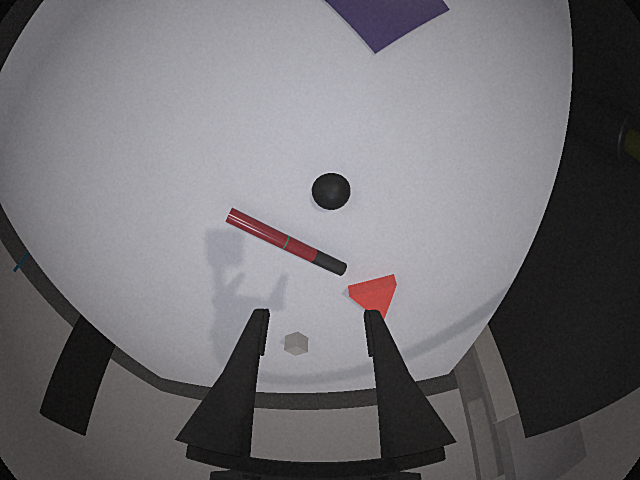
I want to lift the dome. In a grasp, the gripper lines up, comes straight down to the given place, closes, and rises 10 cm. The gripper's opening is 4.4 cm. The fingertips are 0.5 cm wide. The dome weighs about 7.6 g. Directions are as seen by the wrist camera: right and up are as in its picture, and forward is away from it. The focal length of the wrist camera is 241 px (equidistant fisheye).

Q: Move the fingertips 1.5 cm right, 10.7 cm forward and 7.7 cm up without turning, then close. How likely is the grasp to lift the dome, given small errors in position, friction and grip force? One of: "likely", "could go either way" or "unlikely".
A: could go either way
